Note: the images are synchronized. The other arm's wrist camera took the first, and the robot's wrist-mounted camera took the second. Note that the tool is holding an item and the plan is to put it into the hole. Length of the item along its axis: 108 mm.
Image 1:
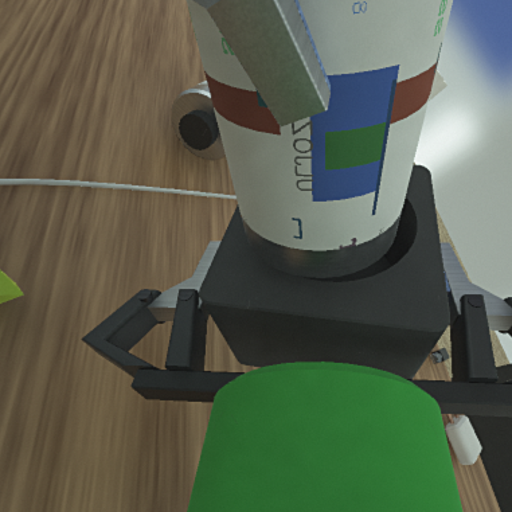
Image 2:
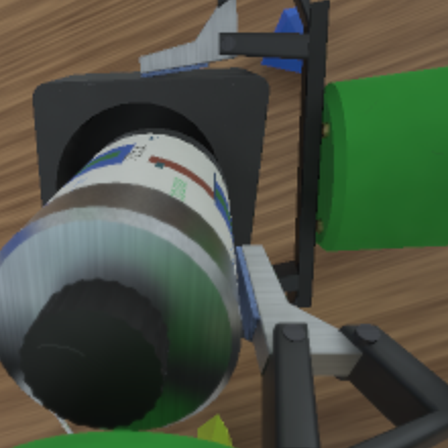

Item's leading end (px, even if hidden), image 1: (320, 224)
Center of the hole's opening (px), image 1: (333, 216)
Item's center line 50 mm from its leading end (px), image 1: (318, 76)
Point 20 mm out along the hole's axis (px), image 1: (334, 172)
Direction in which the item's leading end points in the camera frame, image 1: [0.05, 0.66, 0.75]
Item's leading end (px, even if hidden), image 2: (152, 202)
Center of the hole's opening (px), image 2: (135, 189)
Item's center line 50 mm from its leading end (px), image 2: (134, 252)
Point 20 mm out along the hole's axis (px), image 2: (130, 205)
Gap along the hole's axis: 1.6 mm
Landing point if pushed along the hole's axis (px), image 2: (152, 201)
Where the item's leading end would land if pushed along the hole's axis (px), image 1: (320, 227)

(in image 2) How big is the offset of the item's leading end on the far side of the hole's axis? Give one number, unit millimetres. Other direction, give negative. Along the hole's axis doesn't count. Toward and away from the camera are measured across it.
2.9

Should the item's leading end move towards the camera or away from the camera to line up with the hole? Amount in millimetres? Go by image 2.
Towards, 2.9 mm

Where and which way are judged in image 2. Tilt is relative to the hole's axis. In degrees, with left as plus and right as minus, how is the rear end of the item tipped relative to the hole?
+3°

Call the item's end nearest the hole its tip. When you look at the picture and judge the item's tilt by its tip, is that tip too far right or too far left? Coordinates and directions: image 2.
The tip is too far right.

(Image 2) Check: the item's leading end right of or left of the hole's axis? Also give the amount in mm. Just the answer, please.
Right, 7.6 mm

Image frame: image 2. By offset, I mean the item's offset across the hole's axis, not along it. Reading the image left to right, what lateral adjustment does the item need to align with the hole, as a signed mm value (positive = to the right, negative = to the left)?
-7.6 mm
